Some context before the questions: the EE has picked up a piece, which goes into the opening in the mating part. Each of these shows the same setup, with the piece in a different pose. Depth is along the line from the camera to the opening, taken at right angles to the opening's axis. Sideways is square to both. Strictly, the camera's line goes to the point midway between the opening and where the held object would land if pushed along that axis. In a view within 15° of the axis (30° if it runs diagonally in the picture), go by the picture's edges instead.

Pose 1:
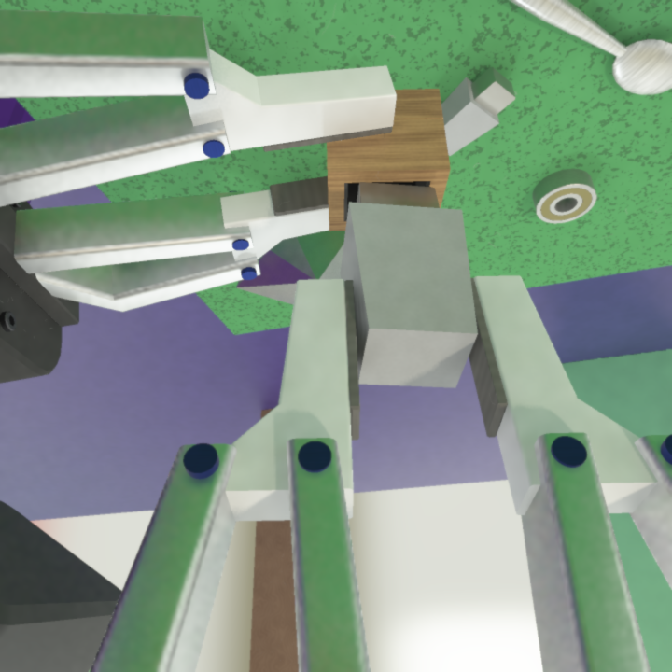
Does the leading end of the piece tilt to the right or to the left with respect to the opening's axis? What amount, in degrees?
2° left

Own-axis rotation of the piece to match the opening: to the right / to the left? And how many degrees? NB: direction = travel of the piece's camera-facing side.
6° left
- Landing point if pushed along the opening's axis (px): [392, 198]
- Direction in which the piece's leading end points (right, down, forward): [-0.02, -0.74, 0.68]

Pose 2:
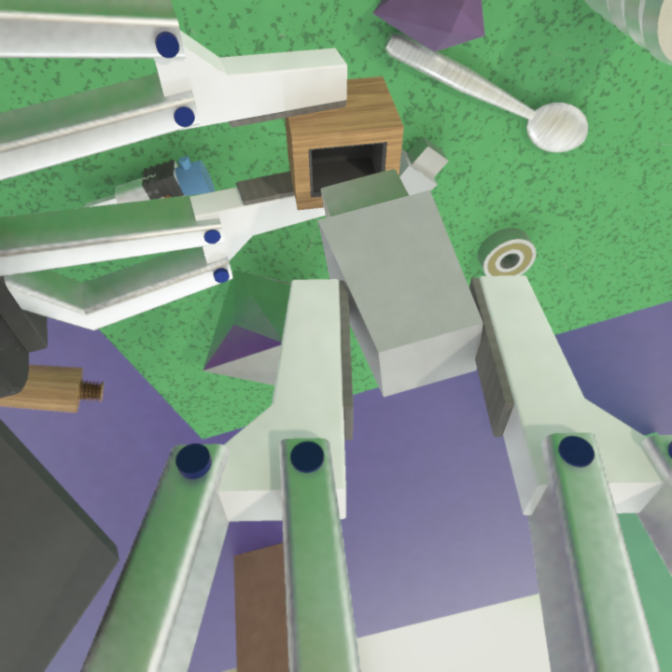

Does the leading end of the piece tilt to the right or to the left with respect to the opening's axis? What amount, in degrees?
5° left

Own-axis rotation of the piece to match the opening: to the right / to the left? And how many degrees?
7° right
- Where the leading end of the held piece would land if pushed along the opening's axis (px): [347, 155]
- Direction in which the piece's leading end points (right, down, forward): [-0.24, -0.77, 0.59]

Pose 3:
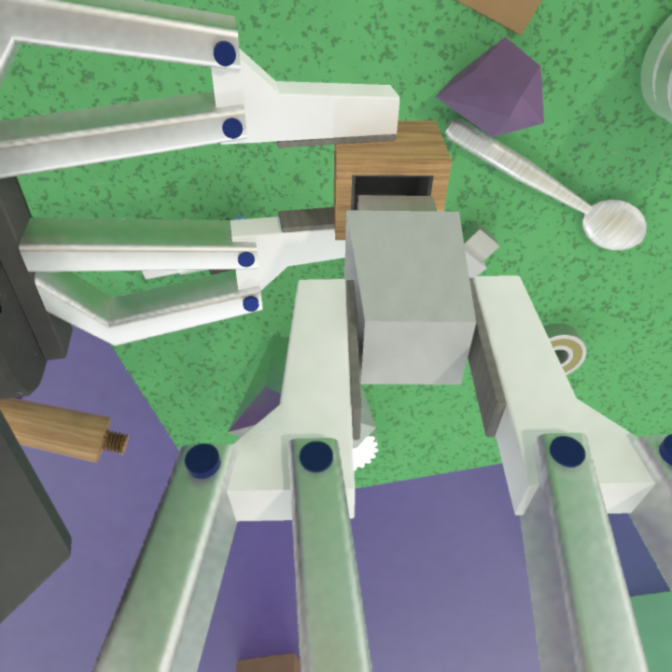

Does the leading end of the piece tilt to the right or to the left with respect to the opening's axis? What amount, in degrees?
1° right

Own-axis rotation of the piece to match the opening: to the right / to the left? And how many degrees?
0°
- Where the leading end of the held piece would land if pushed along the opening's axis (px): [390, 202]
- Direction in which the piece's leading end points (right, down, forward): [-0.01, -0.67, 0.75]

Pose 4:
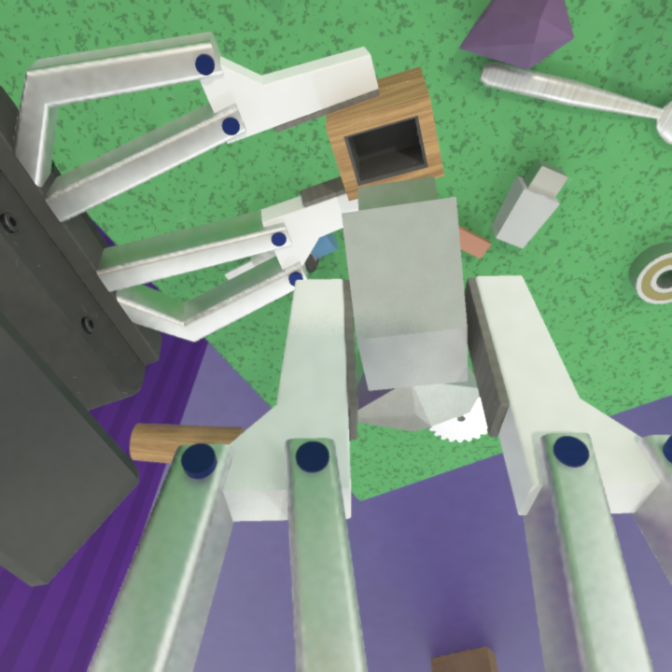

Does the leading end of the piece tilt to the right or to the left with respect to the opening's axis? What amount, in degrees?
1° right

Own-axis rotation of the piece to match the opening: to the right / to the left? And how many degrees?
7° left
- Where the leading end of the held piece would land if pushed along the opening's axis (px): [391, 156]
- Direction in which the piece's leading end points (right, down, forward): [0.01, -0.76, 0.66]

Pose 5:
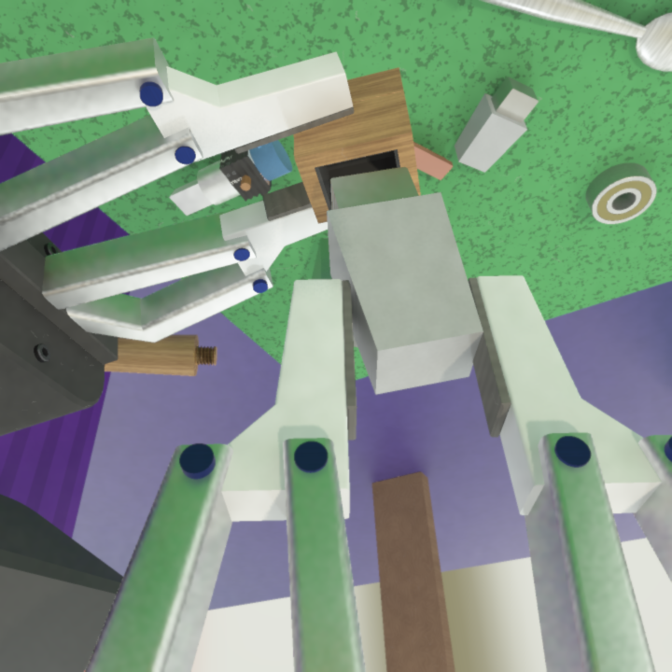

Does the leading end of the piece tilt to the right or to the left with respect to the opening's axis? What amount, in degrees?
8° left

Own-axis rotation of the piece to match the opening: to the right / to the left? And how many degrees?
11° left
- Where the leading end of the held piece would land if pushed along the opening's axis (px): [364, 168]
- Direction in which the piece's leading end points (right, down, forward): [-0.19, -0.80, 0.56]

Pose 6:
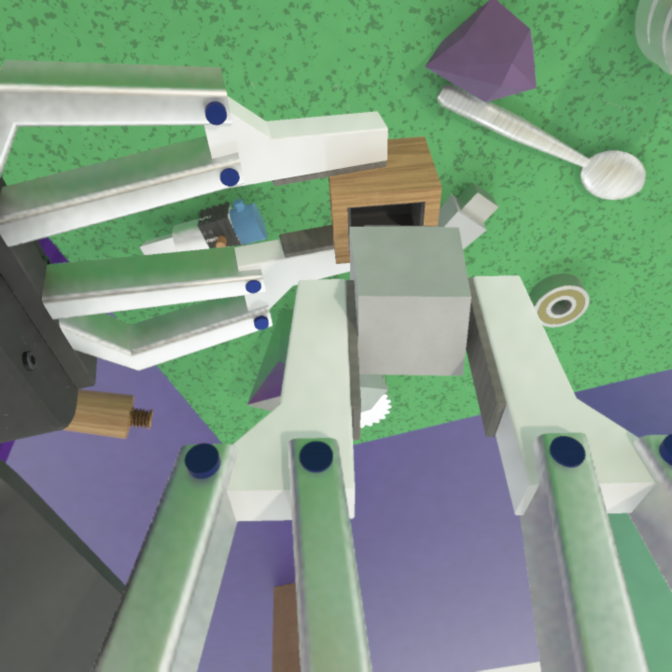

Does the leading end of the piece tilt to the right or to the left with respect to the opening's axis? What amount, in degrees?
1° right

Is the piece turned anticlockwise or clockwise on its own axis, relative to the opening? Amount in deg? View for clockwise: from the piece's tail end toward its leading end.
2° clockwise
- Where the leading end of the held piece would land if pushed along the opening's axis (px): [393, 223]
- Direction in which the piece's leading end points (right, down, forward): [0.05, -0.46, 0.89]

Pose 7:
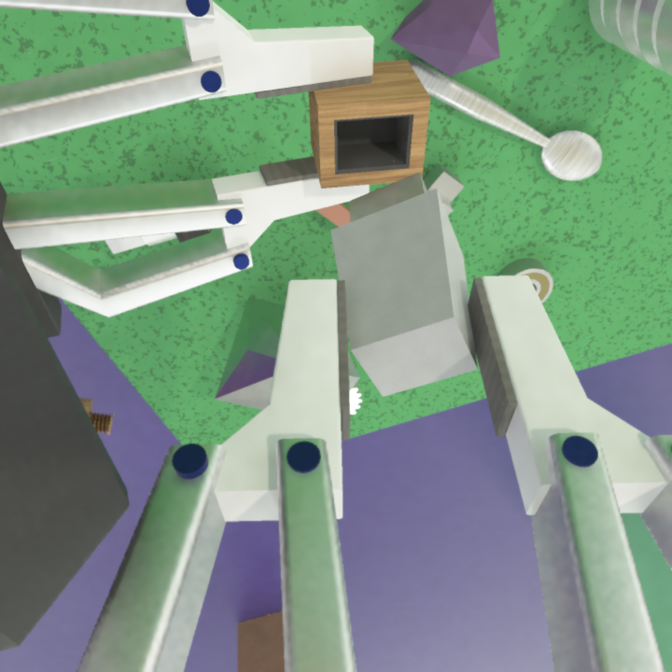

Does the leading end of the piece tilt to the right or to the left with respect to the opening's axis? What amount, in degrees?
7° right

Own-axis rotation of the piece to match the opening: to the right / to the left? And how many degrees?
25° right
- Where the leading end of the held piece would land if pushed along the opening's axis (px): [377, 164]
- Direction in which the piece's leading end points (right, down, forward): [-0.02, -0.74, 0.68]

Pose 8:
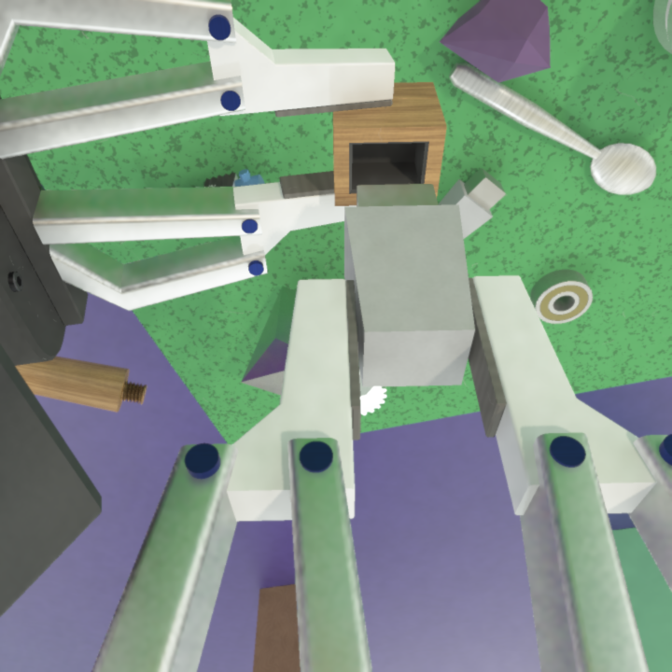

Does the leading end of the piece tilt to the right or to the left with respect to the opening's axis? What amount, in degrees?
0°

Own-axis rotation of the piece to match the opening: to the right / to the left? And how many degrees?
0°
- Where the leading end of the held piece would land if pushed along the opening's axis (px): [387, 168]
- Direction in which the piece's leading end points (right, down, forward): [-0.02, -0.74, 0.68]
